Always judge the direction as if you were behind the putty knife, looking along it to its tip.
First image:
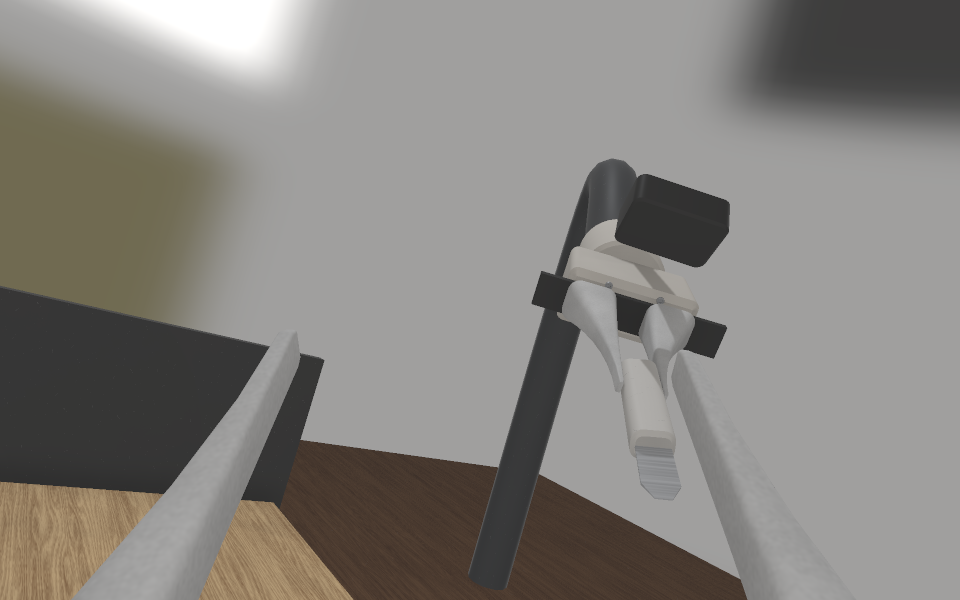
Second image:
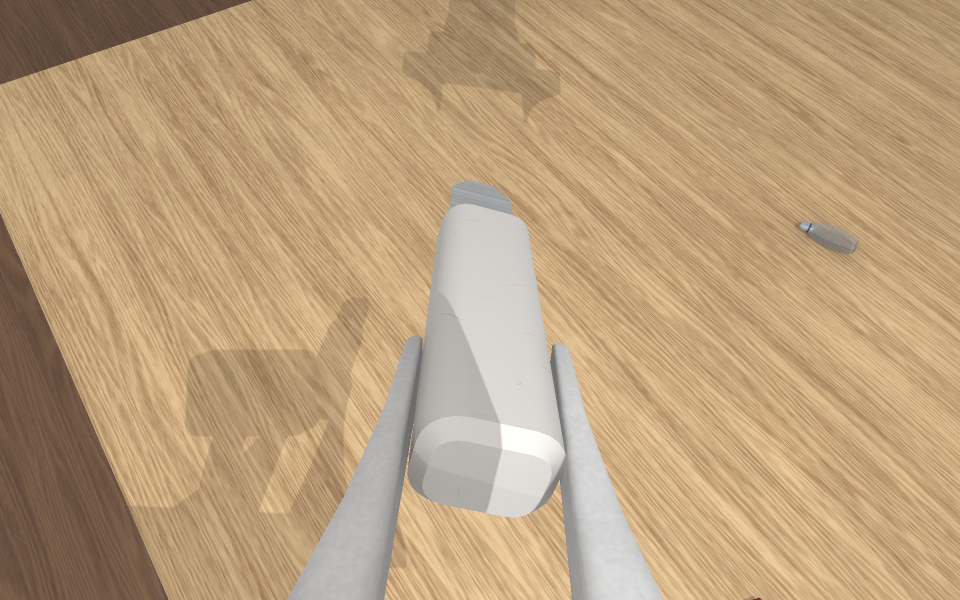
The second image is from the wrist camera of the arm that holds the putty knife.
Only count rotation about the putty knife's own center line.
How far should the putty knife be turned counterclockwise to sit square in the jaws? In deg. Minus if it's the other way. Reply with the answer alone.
13
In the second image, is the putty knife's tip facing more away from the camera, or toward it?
Away
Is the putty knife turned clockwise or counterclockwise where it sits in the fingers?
Clockwise
